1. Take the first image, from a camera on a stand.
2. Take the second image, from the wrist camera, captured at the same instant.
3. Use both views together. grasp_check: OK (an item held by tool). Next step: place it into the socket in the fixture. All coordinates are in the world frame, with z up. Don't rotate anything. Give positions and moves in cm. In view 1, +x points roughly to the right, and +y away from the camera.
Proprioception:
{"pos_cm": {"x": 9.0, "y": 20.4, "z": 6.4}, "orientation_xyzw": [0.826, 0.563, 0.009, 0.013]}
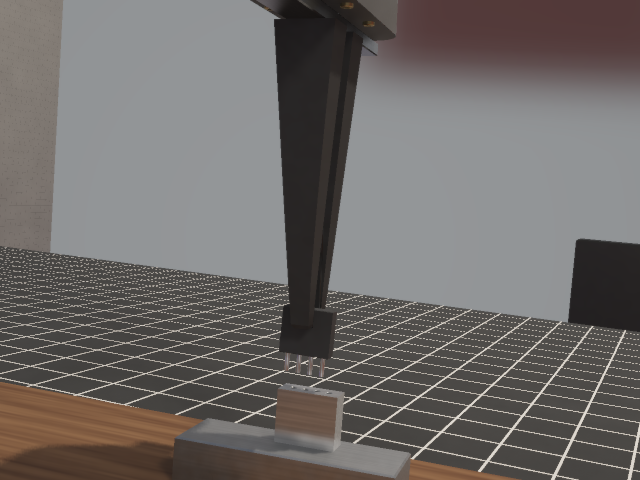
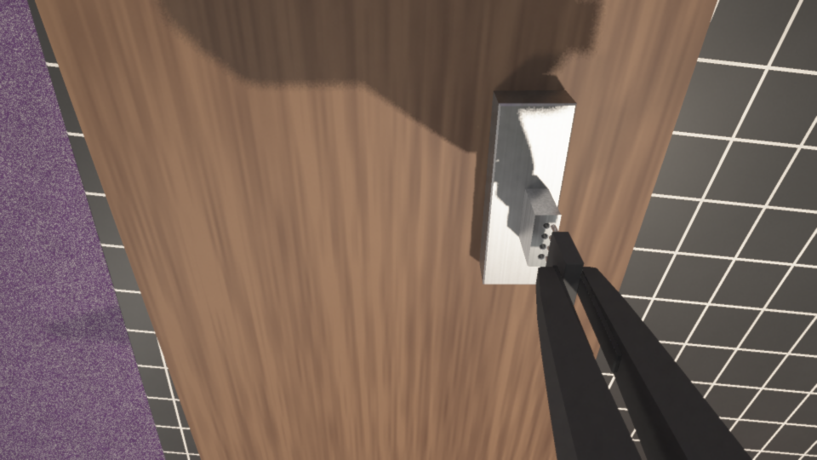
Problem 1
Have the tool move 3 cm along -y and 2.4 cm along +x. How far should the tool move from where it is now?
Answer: {"x": 2.4, "y": -3.0, "z": 0.0}
